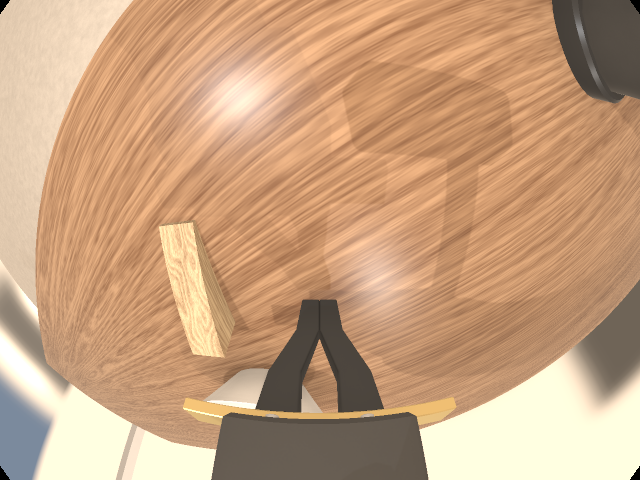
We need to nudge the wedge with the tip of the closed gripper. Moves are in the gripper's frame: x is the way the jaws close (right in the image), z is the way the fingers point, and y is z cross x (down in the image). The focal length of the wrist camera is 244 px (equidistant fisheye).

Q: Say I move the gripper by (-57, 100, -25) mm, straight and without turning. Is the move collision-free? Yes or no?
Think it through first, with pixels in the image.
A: Path of the gripper's tip: (319, 305) to (253, 400)
Height above the table: 10 mm to 35 mm
After 80 mm, a finger hits the bowl at (251, 403).
Answer: No

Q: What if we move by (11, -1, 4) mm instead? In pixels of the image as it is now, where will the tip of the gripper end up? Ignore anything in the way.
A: (338, 299)
